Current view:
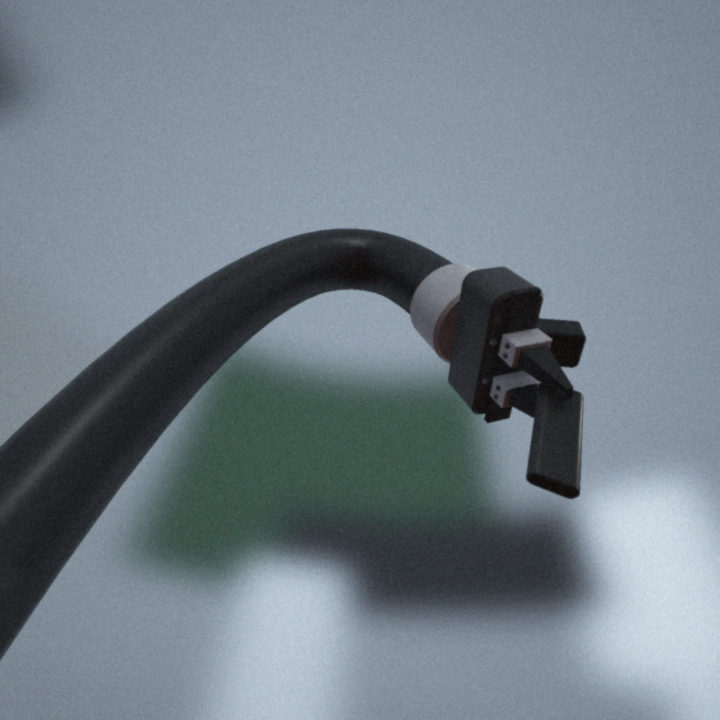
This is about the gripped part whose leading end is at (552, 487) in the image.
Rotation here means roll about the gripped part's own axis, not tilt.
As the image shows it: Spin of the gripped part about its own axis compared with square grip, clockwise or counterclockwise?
Clockwise
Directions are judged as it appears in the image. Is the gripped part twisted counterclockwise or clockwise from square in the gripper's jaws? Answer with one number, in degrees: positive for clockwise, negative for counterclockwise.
10
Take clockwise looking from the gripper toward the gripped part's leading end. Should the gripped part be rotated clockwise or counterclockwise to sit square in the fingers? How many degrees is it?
Clockwise, 10 degrees
